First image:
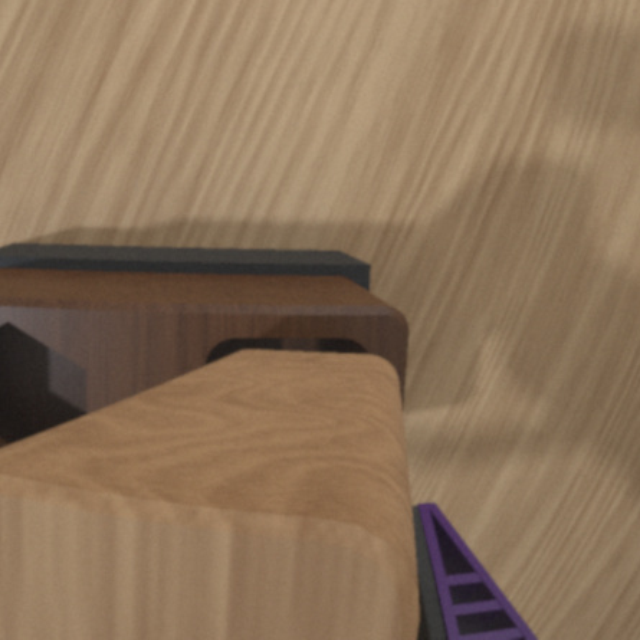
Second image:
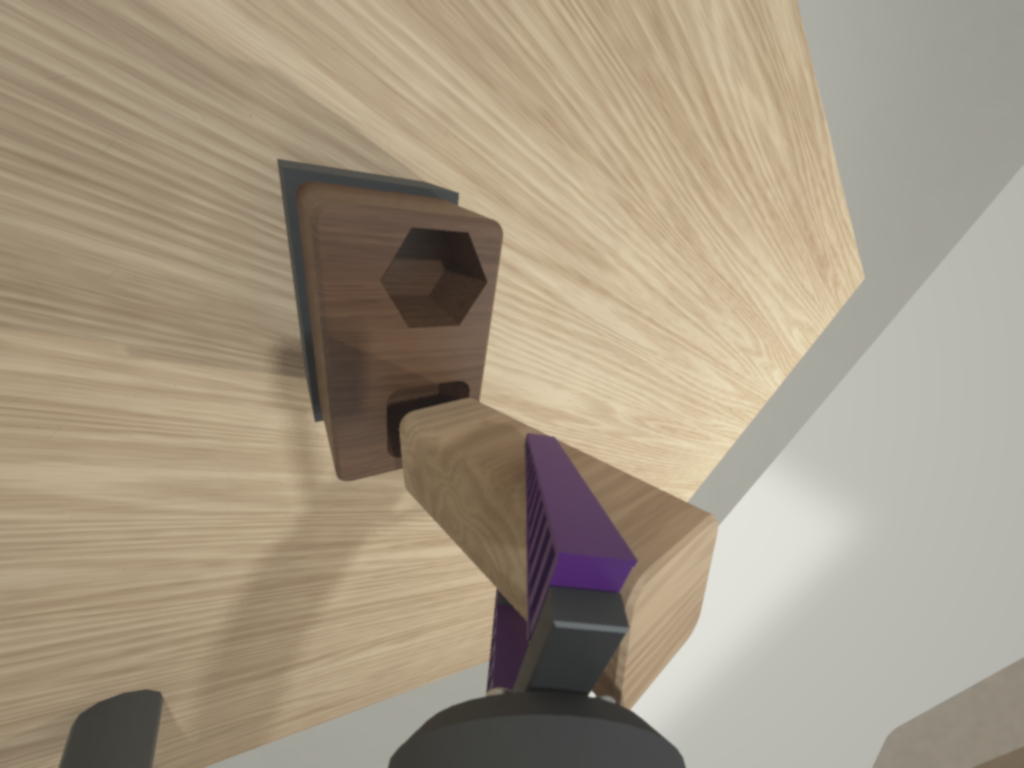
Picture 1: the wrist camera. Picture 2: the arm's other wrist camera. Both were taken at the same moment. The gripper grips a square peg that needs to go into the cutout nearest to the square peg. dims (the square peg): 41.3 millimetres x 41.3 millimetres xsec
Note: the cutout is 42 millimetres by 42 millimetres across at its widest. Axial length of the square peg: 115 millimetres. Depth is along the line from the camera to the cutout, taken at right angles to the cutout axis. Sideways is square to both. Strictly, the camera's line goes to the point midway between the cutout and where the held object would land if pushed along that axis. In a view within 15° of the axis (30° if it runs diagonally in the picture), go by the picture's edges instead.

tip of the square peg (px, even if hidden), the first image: (305, 440)
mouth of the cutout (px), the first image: (286, 418)
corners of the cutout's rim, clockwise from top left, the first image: (205, 337), (373, 338), (361, 491), (201, 492)
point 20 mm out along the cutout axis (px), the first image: (297, 446)
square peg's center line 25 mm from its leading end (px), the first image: (290, 467)
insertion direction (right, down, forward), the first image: [0.01, -0.03, 1.00]
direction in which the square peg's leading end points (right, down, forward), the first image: [0.27, 0.11, 0.96]
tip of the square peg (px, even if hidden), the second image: (442, 444)
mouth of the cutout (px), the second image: (429, 419)
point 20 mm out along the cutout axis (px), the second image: (443, 444)
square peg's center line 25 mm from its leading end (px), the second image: (471, 465)
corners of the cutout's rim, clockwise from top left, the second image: (386, 390), (471, 378), (463, 443), (386, 460)
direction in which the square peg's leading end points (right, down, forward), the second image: [-0.63, -0.24, 0.74]
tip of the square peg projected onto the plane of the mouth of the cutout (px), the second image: (430, 423)
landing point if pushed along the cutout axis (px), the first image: (295, 416)

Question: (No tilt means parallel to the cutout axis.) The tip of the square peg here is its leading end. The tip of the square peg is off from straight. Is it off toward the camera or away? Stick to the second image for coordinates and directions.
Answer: away

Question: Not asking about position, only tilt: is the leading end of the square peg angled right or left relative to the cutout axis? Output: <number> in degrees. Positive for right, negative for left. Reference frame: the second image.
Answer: -14

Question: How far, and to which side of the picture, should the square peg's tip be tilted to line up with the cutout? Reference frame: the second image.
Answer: 14° to the right

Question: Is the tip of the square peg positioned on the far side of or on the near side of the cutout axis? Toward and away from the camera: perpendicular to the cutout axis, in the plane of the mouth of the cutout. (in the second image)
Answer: far side

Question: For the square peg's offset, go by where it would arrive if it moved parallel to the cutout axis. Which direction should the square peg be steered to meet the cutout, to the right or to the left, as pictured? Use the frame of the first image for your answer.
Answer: It should be steered to the left.
